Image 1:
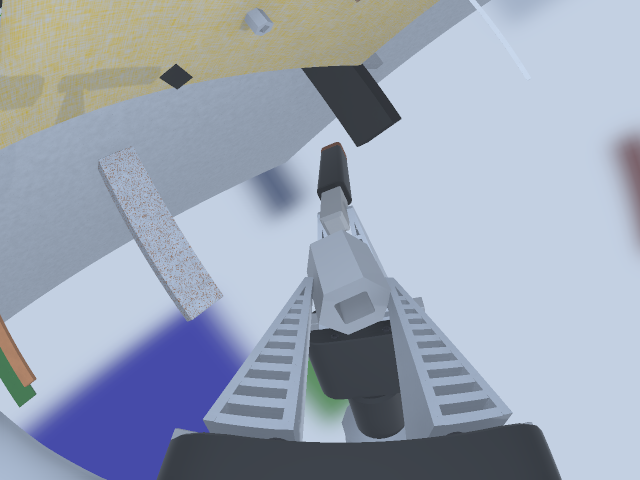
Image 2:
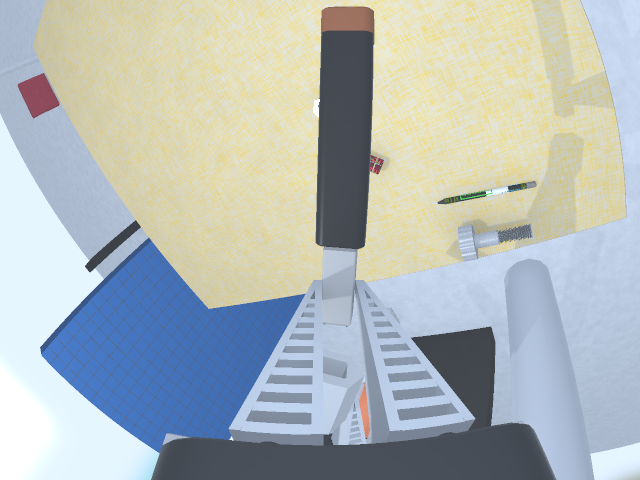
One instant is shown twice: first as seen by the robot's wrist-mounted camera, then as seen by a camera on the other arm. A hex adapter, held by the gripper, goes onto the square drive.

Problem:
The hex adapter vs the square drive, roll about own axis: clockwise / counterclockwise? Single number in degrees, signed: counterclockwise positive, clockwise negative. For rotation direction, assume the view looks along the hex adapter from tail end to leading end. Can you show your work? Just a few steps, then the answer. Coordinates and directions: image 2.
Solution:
Across its leading end, its midline runs from (304, 359) to (362, 374)
Matched to the square drive, that would run from (304, 358) to (362, 374)
So it's rolled about 1° clockwise
Answer: -1
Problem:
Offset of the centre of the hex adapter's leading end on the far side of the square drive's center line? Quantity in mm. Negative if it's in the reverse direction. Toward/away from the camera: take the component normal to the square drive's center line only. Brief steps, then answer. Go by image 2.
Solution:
Image 2: leading end at (333, 367), square drive at (337, 319)
Image 1: leading end at (336, 257), square drive at (334, 226)
Let g be the gap along the axis, d the offset away from image 2's camera, and s the offset to the right in image 2
s ≈ -0.2 mm
In image 2 it looks 22.7 mm out along the axis: 0.85 g - 0.52 d = 22.7
In image 1 it looks 14.5 mm out along the axis: 0.52 g - 0.82 d + 0.26 s = 14.5
Solving: g = 25.9 mm, d = -1.3 mm
Answer: -1.3
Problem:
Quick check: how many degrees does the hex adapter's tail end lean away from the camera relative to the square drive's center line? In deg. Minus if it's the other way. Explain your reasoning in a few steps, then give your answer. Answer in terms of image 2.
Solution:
Leading end at (333, 367)
10 mm back along its center line: (328, 382)
If it were straight, that would be at (332, 382)
The difference has a component of 0.7 px toward the camera
At about 1.36 px/mm, that's 0.7 / 1.36 = 0.5 mm
Its tail end leans asin(0.5 / 10) = 3° that way, so its leading end points away from the camera
Answer: -3
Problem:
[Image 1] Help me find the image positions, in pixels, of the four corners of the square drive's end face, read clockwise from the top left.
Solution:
(321, 221), (340, 214), (347, 230), (329, 237)
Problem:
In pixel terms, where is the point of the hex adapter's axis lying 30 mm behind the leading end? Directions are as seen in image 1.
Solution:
(353, 302)
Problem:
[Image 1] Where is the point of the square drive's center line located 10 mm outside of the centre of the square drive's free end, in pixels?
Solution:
(335, 236)
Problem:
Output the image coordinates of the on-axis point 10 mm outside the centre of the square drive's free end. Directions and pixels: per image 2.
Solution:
(335, 338)
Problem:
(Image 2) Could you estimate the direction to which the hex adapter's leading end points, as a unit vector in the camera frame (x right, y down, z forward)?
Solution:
[0.23, -0.94, -0.25]
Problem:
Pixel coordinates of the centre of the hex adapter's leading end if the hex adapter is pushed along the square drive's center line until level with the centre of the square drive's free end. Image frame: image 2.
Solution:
(336, 321)
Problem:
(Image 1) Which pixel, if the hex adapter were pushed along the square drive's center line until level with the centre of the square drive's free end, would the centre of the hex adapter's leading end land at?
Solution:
(336, 228)
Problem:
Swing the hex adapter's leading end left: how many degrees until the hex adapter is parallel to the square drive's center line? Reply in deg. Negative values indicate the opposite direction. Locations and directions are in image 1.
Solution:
-12
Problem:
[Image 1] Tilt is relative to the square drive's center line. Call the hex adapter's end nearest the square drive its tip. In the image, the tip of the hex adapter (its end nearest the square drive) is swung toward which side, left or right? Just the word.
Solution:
left
